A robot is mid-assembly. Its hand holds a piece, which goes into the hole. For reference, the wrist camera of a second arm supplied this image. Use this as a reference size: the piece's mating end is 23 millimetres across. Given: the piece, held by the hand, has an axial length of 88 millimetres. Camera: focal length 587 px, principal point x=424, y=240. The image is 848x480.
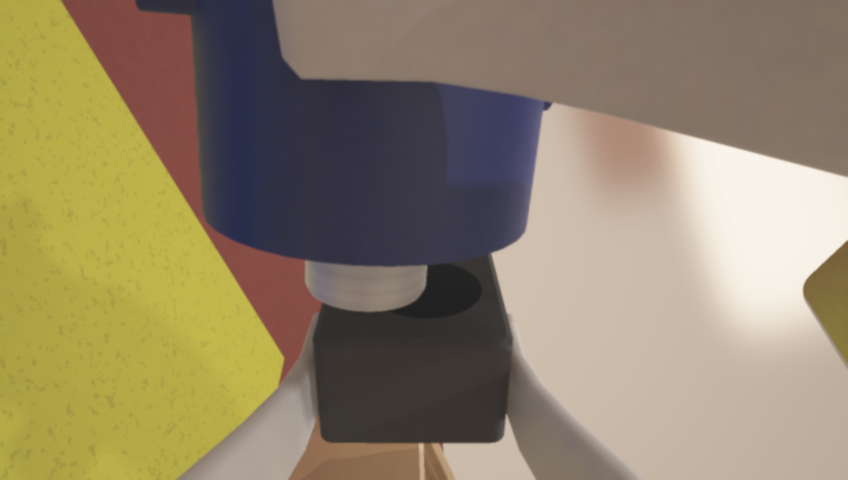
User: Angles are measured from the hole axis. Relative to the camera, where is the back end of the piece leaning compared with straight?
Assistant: Away from the camera
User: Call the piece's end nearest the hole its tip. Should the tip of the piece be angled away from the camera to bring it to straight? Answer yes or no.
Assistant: yes
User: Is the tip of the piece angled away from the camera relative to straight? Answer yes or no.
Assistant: no
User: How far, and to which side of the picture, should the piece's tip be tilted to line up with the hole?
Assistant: 4° to the right
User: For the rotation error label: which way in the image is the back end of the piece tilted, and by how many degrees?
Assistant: Right, 4°
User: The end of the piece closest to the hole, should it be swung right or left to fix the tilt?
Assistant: It should be swung right.
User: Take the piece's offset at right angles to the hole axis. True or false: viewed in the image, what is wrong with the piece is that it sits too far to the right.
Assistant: False
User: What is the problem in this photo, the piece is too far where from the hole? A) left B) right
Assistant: A
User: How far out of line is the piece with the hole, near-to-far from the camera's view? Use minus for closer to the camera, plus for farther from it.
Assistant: -7 mm
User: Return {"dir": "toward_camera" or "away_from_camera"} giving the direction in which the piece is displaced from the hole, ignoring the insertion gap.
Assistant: {"dir": "toward_camera"}
